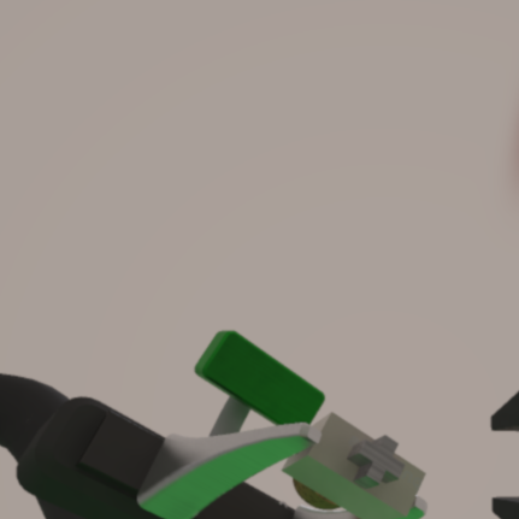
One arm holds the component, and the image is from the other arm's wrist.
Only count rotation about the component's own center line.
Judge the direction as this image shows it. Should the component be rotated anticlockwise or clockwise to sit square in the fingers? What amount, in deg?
Anticlockwise, 4.6°
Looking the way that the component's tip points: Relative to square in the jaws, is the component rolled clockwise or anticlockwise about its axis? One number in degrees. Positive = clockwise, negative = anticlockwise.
-4.6
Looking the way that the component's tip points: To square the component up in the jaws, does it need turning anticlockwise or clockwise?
Clockwise
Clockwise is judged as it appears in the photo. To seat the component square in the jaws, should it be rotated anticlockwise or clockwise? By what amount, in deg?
Anticlockwise, 4.6°
